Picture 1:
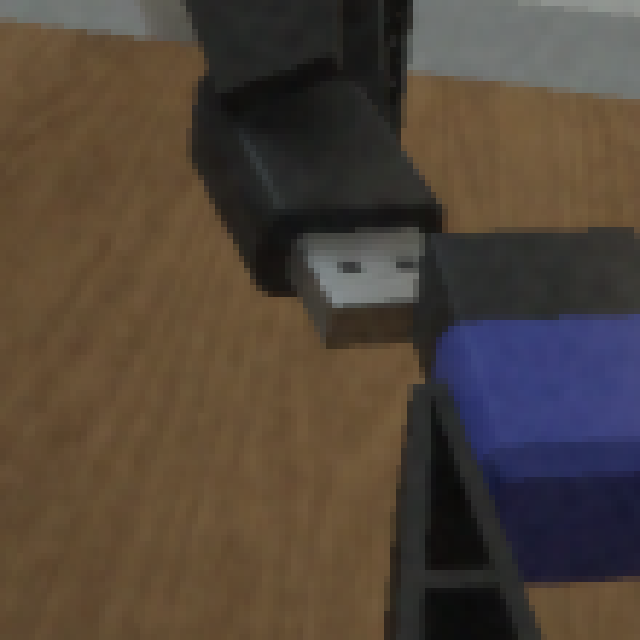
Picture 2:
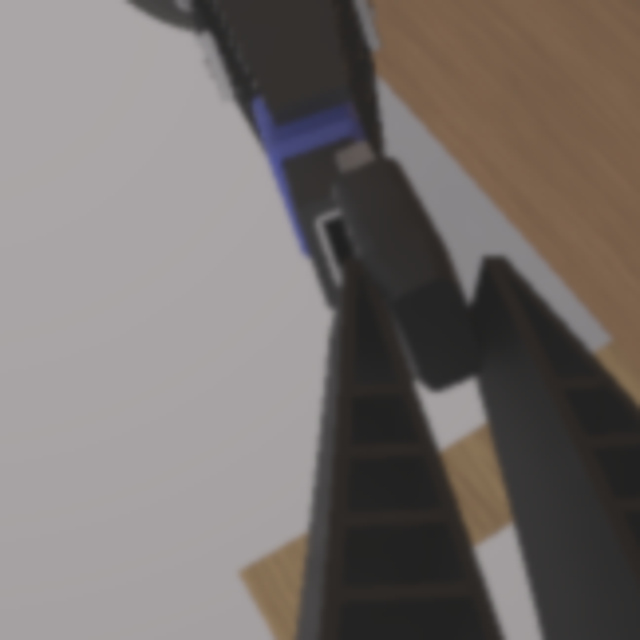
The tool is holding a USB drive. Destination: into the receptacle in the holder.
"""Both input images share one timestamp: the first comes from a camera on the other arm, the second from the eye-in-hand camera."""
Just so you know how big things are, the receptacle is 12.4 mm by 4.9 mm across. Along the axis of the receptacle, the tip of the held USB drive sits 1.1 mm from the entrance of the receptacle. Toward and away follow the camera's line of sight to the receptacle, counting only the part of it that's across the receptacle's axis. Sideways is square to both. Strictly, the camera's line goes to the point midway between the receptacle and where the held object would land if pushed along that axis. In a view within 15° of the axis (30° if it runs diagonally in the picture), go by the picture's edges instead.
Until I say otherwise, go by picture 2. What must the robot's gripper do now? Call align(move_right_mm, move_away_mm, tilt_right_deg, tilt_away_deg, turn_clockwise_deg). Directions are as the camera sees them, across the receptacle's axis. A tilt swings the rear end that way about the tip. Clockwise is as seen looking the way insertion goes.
align(-4.8, 10.2, -3, 9, 3)
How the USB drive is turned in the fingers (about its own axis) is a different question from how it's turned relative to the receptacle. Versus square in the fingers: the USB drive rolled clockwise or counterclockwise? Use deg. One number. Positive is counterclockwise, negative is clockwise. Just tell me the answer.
27
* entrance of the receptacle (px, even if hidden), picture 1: (522, 281)
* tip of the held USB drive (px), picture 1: (395, 324)
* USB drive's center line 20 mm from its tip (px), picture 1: (325, 206)
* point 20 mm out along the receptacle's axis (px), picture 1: (474, 155)
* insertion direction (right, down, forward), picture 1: [0.00, 0.47, -0.88]
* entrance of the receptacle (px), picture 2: (349, 249)
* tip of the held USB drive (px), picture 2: (365, 184)
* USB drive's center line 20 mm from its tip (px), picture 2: (397, 250)
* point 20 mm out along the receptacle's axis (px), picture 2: (377, 340)
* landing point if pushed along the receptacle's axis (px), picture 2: (363, 179)
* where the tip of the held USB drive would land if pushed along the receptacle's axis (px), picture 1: (398, 331)
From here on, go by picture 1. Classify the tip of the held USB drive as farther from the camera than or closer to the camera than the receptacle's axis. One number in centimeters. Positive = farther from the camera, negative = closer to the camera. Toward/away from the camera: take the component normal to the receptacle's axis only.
0.07
